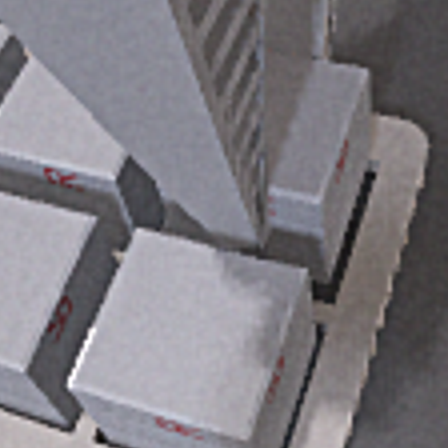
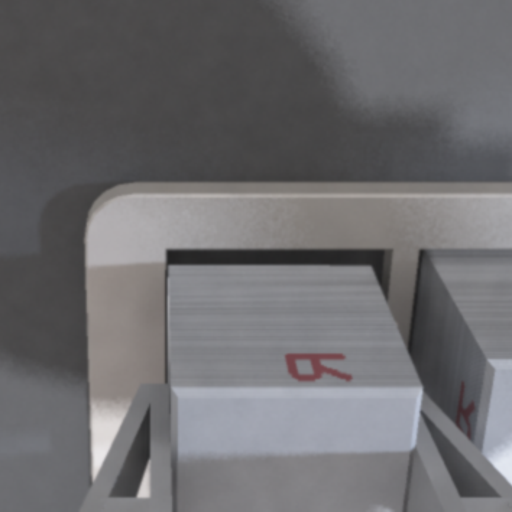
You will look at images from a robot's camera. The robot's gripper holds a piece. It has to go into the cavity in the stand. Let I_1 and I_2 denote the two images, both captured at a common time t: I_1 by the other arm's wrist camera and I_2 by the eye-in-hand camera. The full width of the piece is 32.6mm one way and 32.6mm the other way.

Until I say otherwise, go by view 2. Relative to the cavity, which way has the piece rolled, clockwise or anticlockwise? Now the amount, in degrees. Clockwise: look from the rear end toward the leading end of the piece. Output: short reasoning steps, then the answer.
Across its leading end, its midline runs from (173, 346) to (355, 346)
Matched to the cavity, that would run from (173, 346) to (355, 346)
So it's rolled about 0°
=> 0°
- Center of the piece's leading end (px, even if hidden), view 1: (276, 203)
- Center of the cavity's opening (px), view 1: (275, 211)
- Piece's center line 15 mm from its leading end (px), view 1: (270, 162)
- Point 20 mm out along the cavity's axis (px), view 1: (266, 155)
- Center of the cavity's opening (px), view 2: (274, 343)
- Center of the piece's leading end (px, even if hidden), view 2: (264, 346)
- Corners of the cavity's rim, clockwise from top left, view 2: (165, 248), (393, 248), (373, 431), (164, 431)
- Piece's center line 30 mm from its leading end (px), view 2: (290, 485)
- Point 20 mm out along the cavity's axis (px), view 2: (291, 428)
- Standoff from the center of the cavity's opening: 0.2 mm
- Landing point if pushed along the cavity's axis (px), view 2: (264, 345)
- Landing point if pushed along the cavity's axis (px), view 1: (276, 204)
